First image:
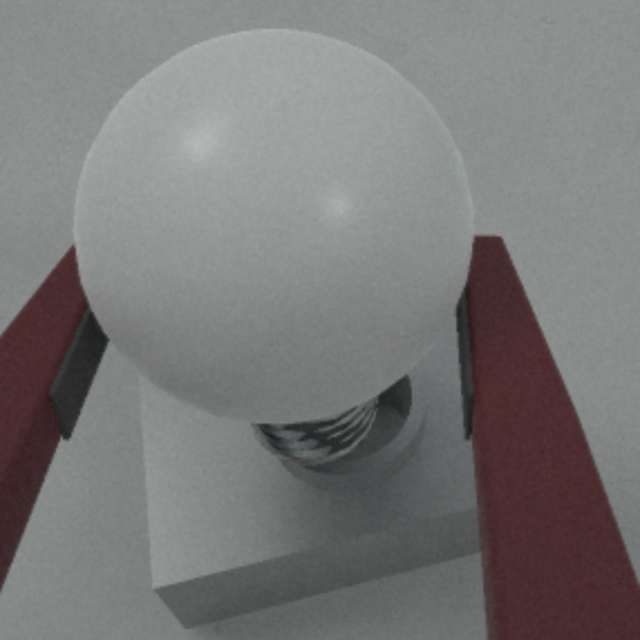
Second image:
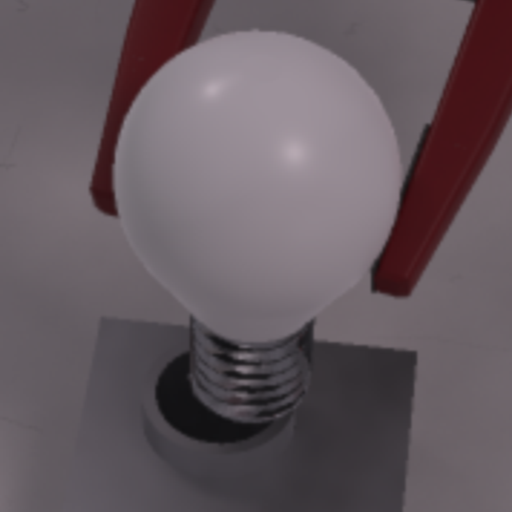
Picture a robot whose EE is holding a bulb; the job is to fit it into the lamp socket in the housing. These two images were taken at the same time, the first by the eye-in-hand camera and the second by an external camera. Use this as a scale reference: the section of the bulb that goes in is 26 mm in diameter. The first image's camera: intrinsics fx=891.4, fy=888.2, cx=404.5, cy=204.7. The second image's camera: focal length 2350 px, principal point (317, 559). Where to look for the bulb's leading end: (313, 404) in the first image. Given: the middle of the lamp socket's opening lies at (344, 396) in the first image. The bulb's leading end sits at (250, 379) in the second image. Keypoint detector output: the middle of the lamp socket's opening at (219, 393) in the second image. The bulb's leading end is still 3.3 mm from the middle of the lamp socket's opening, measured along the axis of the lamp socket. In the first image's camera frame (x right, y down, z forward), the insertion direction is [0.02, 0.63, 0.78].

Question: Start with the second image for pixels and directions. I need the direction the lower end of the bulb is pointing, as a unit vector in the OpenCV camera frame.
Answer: [-0.05, 0.60, 0.80]
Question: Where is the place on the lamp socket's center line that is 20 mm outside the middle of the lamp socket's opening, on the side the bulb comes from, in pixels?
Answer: (221, 331)
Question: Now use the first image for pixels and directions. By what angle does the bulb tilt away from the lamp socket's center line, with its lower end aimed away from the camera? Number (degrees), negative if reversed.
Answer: 1
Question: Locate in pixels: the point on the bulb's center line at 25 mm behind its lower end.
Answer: (301, 341)
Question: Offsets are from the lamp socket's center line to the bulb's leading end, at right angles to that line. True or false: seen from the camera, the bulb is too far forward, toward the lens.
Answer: True
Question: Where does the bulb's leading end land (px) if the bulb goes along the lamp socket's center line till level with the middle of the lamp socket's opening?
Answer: (314, 412)
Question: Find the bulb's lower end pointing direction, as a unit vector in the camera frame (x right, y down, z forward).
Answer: [0.00, 0.61, 0.79]
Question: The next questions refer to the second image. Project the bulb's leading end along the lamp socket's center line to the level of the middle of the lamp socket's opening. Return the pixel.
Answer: (249, 389)
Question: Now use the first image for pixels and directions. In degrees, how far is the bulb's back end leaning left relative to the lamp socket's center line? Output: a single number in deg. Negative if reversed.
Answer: -1
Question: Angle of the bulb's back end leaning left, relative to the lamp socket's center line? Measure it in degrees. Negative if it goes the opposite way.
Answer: -1
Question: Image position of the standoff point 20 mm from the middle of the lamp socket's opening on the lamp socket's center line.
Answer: (336, 345)
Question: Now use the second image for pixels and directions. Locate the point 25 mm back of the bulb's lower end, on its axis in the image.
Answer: (253, 298)
